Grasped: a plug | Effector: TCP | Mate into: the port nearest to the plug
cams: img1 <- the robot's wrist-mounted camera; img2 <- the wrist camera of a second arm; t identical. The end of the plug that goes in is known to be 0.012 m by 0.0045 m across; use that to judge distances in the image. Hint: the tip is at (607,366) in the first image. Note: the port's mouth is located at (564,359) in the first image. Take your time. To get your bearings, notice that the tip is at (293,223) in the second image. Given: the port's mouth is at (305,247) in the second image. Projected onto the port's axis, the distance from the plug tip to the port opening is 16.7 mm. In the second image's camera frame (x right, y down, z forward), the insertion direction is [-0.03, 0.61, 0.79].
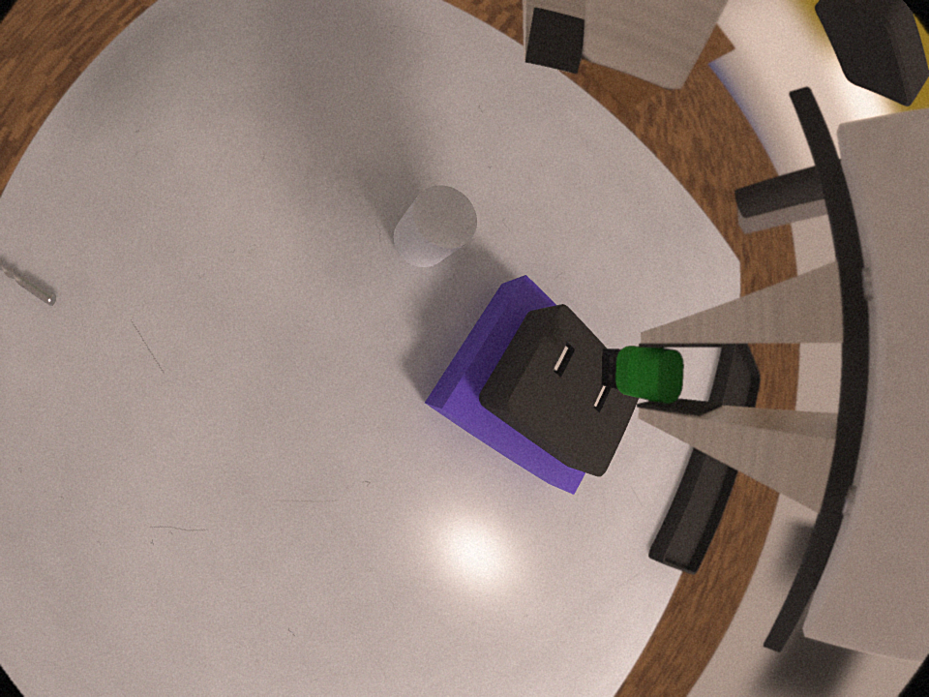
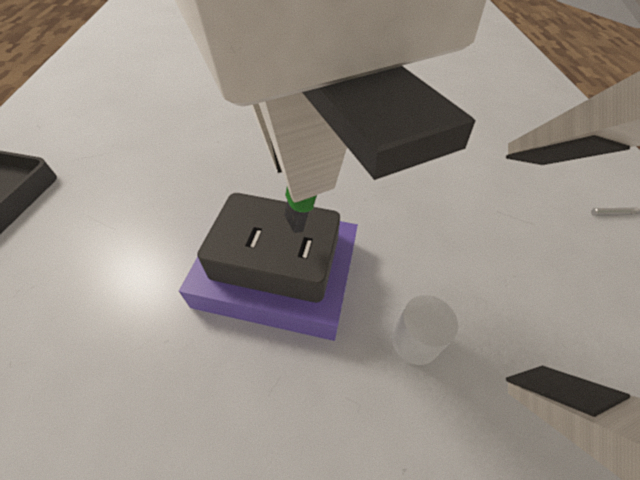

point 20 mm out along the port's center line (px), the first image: (606,358)
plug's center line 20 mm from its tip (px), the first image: (645,372)
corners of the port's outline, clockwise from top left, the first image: (567,341), (575,349), (560,377), (552,370)
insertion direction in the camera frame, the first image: [-0.42, 0.04, 0.91]
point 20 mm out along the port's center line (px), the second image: (304,219)
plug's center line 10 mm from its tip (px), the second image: (298,205)
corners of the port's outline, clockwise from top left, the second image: (303,236), (313,238), (307,259), (296,257)
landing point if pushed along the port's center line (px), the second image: (294,246)
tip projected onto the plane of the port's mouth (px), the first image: (573,366)

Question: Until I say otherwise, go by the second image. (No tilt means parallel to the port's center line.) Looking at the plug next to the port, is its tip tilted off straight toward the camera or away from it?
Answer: Its tip is tilted off toward the camera.

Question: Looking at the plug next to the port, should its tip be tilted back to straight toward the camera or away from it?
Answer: Its tip should be tilted back away from the camera.

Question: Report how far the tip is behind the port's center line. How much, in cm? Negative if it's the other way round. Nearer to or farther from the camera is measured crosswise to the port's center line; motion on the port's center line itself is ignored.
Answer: 0.1

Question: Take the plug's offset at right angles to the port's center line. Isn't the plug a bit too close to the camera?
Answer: No

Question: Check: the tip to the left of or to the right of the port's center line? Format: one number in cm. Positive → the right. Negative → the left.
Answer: -0.5

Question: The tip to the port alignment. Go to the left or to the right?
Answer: right

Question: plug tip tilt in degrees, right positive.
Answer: -13

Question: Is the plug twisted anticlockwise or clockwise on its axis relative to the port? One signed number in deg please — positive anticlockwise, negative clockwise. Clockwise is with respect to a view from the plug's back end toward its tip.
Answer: 36

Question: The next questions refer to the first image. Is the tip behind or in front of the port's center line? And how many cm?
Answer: 0.4 cm behind

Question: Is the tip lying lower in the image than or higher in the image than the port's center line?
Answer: lower

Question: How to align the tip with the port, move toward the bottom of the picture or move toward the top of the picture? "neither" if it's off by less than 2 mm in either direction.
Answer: up
